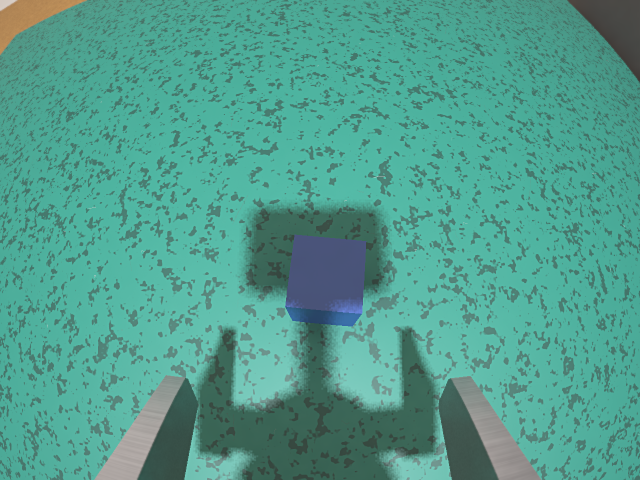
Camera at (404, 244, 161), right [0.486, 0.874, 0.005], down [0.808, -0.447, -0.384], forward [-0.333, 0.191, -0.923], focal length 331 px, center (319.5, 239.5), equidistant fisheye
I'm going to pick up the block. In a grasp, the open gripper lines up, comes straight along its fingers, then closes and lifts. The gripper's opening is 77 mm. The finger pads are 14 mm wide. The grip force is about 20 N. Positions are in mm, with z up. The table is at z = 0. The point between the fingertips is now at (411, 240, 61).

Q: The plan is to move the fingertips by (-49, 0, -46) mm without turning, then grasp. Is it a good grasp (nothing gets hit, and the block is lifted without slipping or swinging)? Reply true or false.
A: false
